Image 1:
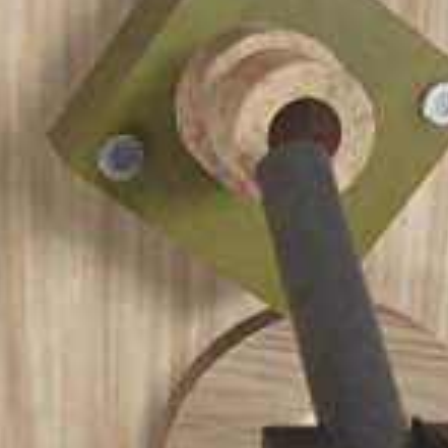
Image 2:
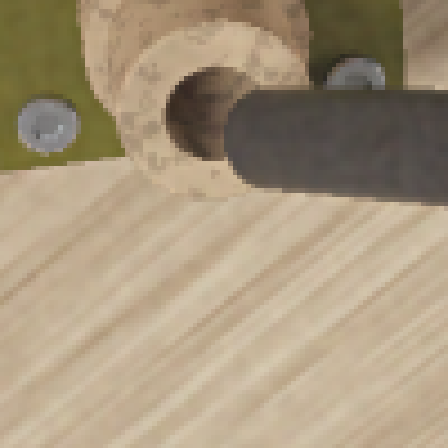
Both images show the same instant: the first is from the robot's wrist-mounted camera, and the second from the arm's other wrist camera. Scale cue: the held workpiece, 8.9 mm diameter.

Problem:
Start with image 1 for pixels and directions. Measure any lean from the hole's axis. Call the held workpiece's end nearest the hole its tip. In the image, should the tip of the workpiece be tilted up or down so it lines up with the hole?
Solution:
down
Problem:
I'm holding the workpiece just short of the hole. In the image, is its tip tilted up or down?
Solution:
Up
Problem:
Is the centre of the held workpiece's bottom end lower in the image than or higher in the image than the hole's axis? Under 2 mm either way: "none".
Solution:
Lower
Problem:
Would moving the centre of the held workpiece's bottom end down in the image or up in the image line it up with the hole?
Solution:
Up
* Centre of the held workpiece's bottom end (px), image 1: (292,167)
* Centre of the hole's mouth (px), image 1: (304,135)
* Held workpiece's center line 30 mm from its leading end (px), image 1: (348,372)
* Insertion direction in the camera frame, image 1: [-0.09, -0.33, 0.94]
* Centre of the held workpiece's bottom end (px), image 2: (267,137)
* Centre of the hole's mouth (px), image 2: (216,114)
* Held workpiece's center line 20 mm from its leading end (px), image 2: (408,145)
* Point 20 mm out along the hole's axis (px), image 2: (246,224)
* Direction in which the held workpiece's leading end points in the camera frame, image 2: [-0.46, 0.02, 0.89]
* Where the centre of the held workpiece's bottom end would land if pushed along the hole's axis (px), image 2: (260,113)
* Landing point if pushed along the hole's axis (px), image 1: (281,159)
